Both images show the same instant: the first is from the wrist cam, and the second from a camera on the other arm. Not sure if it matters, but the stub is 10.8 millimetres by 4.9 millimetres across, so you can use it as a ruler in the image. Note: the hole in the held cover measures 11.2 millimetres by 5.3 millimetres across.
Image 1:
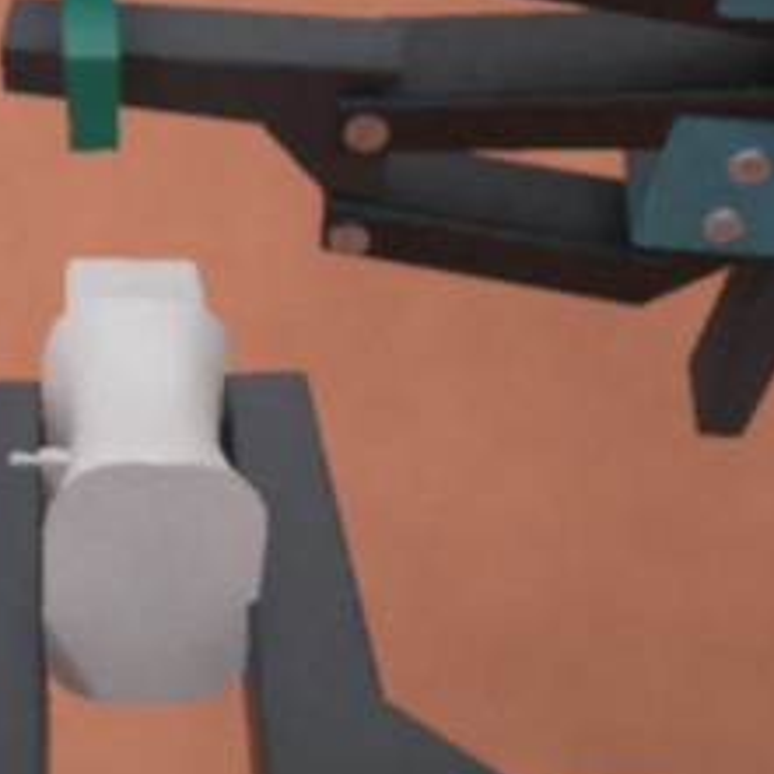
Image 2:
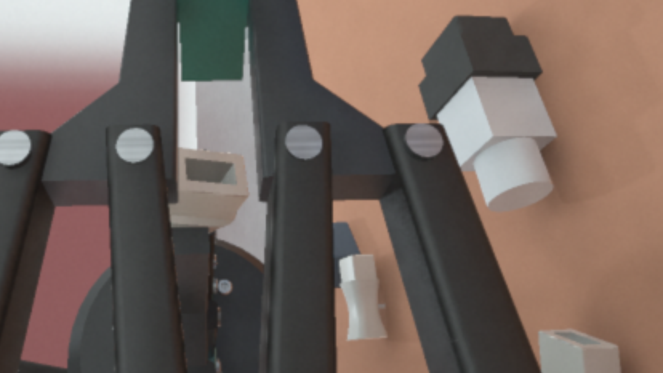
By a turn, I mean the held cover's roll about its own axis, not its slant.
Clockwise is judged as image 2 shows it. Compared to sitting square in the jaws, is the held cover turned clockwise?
no
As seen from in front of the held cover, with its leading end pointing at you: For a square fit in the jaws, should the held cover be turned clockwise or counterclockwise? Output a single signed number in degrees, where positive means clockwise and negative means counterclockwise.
4
